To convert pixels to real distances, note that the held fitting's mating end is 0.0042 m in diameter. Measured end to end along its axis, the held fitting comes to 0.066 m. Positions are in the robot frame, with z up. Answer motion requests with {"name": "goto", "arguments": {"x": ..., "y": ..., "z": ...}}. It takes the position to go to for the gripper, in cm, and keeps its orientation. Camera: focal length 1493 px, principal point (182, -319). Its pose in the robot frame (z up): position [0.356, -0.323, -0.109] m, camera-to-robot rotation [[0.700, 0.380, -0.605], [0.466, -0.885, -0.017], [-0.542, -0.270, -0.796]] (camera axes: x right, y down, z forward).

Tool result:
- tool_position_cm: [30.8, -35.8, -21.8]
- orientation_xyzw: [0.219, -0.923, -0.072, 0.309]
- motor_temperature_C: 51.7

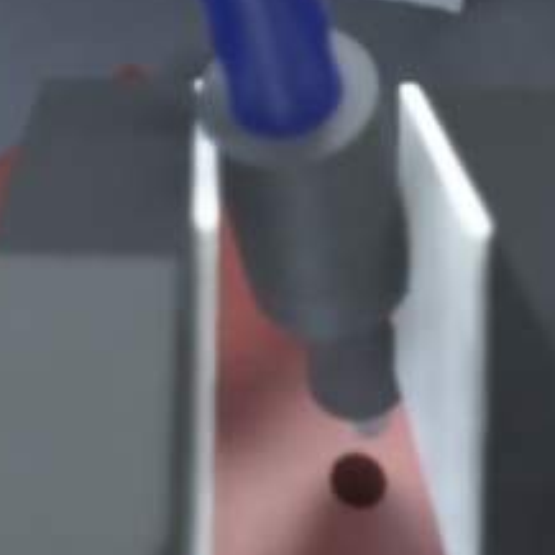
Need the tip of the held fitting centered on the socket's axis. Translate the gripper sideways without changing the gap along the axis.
{"name": "goto", "arguments": {"x": 30.9, "y": -35.9, "z": -21.7}}
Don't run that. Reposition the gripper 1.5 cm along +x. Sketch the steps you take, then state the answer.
Now at [30.8, -35.8, -21.8]
Move by [1.5, 0.0, 0.0]
x: 30.8 + 1.5 = 32.3
y: -35.8 + 0.0 = -35.8
z: -21.8 + 0.0 = -21.8
Answer: {"name": "goto", "arguments": {"x": 32.3, "y": -35.8, "z": -21.8}}
